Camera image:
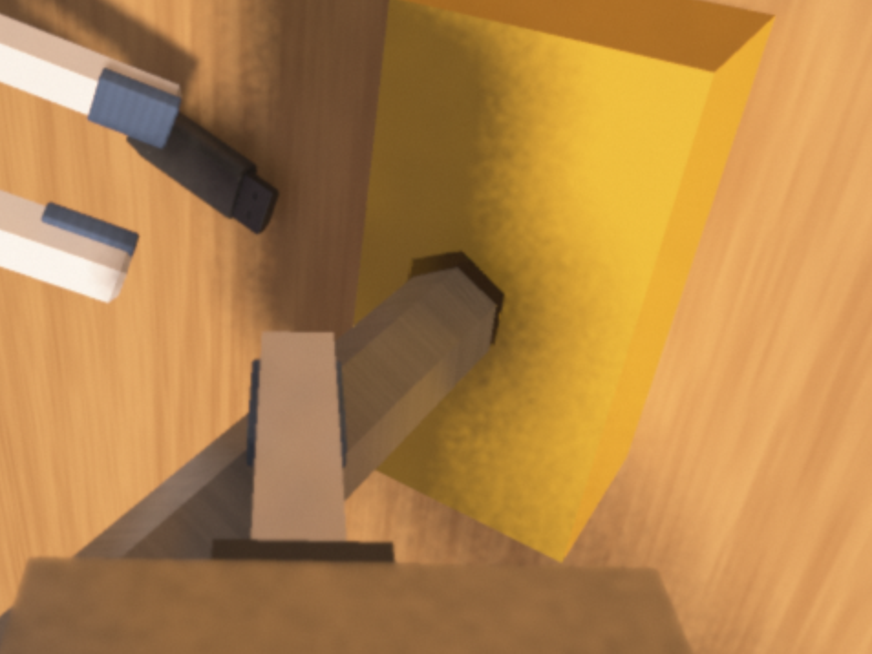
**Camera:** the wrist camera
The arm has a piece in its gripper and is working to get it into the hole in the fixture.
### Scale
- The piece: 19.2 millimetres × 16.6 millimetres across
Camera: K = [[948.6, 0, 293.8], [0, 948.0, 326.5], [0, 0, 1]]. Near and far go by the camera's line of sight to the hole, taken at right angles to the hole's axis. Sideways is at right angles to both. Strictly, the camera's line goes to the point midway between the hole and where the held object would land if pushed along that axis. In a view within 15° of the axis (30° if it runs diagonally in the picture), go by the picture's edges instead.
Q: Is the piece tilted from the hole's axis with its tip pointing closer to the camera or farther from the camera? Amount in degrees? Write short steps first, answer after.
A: If it were straight, the piece would be seen about 38° from end-on
It's seen about 38° from end-on
Its back end leans 38 - 38 = 0°
Answer: 0 degrees
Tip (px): (450, 313)
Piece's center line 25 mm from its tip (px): (382, 377)
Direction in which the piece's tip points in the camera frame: [0.57, -0.43, 0.70]
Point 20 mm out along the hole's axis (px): (399, 350)
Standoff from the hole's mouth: 3.6 mm
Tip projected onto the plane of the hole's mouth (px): (459, 305)
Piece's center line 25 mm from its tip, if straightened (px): (382, 377)
